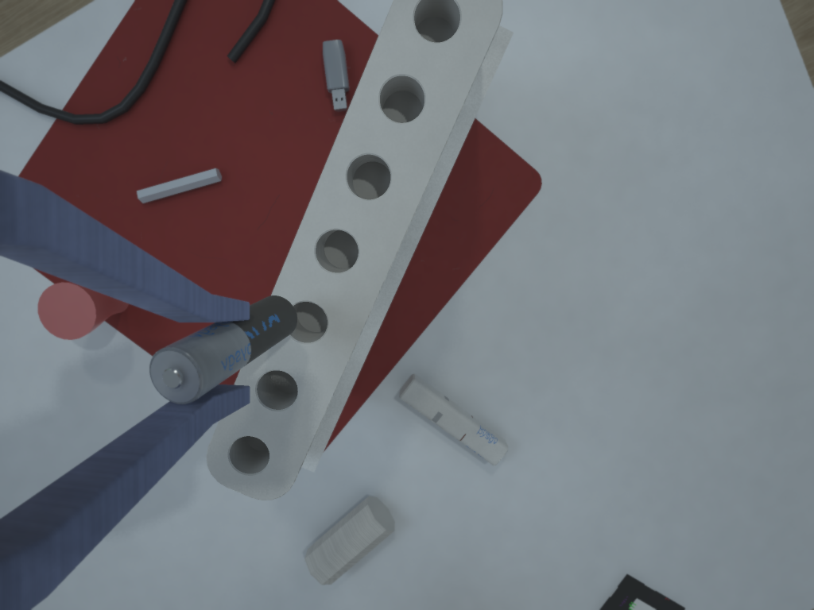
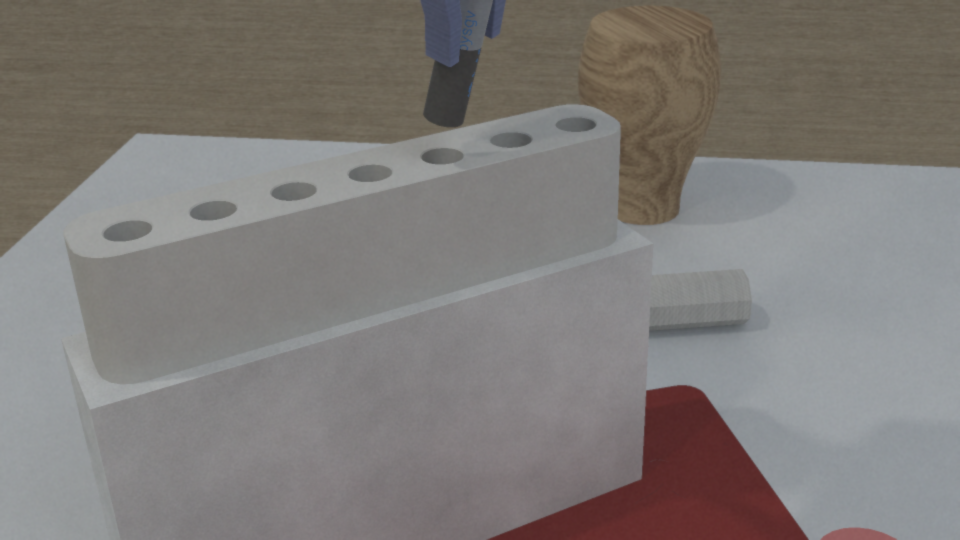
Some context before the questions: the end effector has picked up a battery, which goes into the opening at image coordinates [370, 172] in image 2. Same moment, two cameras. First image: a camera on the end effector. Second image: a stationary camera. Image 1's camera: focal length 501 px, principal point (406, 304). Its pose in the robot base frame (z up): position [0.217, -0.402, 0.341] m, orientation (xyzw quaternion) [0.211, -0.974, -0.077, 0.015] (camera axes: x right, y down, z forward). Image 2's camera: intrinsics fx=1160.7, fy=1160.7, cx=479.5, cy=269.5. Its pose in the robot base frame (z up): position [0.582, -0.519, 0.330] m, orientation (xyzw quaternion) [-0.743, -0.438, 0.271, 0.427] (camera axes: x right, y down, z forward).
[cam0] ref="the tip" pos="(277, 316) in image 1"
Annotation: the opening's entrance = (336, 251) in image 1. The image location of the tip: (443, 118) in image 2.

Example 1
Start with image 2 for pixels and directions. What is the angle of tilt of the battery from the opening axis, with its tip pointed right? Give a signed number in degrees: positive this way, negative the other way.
-14
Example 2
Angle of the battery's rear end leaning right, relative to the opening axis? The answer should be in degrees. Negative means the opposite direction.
14
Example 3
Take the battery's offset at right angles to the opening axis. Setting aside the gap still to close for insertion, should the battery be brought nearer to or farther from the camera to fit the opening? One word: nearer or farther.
nearer
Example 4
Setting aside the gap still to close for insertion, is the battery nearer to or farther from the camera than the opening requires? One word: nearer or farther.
farther
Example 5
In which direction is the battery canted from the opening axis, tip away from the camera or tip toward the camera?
away
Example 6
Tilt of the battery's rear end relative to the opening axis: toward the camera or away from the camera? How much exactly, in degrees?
4° toward
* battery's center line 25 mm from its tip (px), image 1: (234, 341)
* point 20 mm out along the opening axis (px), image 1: (327, 254)
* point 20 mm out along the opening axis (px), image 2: (365, 118)
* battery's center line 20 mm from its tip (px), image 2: (455, 65)
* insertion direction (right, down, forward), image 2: [0.03, 0.87, 0.49]
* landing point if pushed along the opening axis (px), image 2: (445, 164)
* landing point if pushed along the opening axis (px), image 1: (289, 307)
